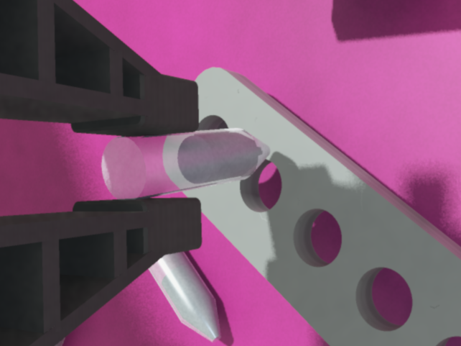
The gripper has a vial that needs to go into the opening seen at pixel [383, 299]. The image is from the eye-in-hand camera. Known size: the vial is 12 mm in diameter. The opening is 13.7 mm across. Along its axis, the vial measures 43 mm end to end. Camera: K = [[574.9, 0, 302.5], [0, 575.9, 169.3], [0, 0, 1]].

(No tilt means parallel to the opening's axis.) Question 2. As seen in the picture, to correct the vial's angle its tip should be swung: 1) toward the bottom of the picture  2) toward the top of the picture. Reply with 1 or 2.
1
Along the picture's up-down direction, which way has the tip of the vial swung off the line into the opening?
Upward
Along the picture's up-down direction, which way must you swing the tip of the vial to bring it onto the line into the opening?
Downward
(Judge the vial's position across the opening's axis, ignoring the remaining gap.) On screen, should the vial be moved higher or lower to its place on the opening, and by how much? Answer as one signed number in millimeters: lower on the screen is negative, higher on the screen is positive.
-35 mm
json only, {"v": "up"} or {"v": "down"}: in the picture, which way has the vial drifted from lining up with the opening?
{"v": "up"}
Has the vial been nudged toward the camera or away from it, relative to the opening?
Away from it
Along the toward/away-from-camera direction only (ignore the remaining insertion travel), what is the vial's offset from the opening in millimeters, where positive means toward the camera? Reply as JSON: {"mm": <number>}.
{"mm": -28}
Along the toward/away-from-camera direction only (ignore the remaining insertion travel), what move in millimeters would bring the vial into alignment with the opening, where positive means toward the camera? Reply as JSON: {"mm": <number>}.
{"mm": 28}
